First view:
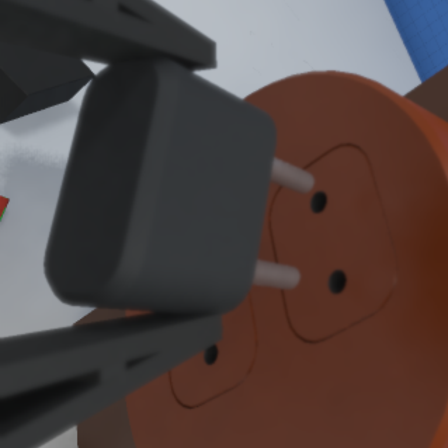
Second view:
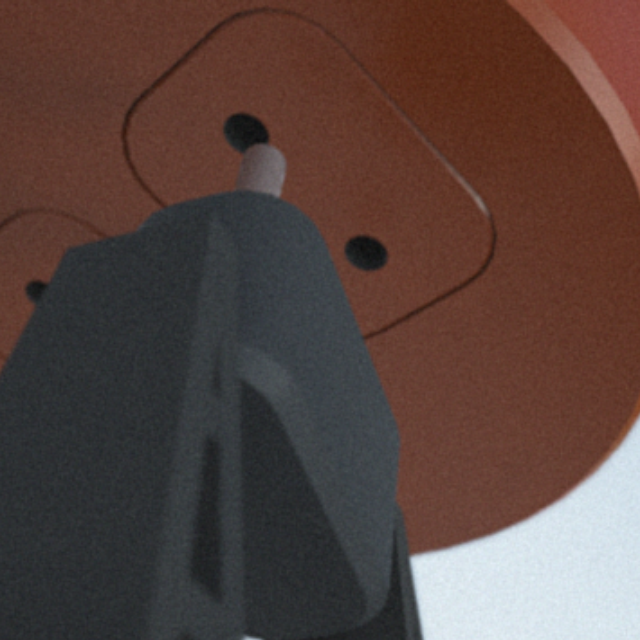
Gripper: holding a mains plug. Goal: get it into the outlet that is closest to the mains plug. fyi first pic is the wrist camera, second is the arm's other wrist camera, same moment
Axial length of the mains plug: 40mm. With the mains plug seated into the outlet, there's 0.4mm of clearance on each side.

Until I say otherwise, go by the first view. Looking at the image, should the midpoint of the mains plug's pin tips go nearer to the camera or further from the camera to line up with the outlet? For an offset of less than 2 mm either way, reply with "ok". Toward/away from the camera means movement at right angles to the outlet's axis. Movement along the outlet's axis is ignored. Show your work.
The first view: tip at (299, 230), outlet at (327, 240)
The second view: tip at (297, 240), outlet at (308, 196)
Let g be the gap along the axis, d the offset away from the first view's camera, and s the offset downward in the first view
s ≈ -1.0 mm
In the first view it looks 5.7 mm out along the axis: 0.72 g + 0.69 d = 5.7
In the second view it looks 0.7 mm across the axis (right is positive): -0.87 d + 0.49 s = 0.7
Solving: g = 9.2 mm, d = -1.4 mm
Answer: ok
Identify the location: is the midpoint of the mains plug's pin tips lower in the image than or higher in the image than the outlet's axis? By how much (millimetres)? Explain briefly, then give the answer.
Tip at (299, 230), outlet at (327, 240)
Gap along the axis ≈ 9.1 mm
Pushed straight in, it lands at (333, 237)
Its miss has a component of 4.6 px toward the top of the picture
Scale that way ≈ 4.74 px/mm
Offset = 4.6 / 4.74 = 1.0 mm
Answer: Higher, 1.0 mm
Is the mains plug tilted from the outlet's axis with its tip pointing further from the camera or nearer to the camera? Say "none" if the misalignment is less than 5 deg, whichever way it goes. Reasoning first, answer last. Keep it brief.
If it were straight, the mains plug would be seen about 49° from end-on
It's seen about 41° from end-on
Its back end leans 49 - 41 = 8° nearer to the camera, so its tip points further from the camera
Answer: Further
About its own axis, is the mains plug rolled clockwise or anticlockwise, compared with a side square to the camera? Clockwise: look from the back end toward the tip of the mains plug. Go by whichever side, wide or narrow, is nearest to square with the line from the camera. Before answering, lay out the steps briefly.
Across its tip, its midline runs from (290, 289) to (307, 173)
Square to the camera, that would run from (279, 286) to (318, 174)
So it's rolled about 13° anticlockwise
Answer: Anticlockwise
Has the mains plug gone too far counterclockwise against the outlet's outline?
No
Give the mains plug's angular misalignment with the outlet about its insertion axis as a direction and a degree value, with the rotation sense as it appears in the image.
clockwise 25 deg
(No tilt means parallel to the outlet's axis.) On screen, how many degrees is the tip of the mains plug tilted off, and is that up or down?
3°, down
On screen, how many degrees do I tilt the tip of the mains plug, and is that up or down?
3°, up
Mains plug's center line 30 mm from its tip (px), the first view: (165, 190)
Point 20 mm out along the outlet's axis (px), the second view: (259, 316)
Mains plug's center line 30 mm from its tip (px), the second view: (256, 439)
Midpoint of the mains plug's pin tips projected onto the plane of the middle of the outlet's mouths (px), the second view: (318, 188)
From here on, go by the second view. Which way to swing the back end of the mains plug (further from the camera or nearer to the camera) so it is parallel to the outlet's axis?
Further
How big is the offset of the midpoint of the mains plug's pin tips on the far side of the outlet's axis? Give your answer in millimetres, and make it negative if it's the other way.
-1.5
